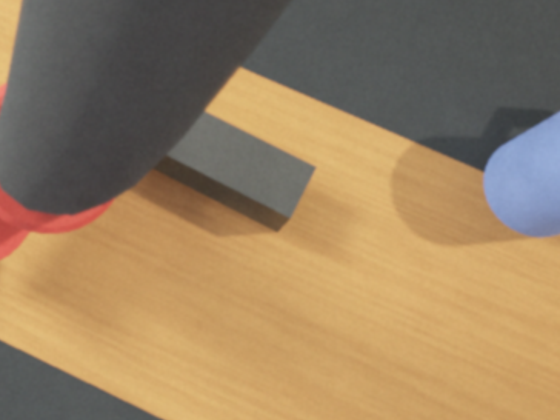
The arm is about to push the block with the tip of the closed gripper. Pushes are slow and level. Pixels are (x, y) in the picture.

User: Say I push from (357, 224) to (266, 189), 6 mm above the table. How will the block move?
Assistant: It slides along with almost no turn.
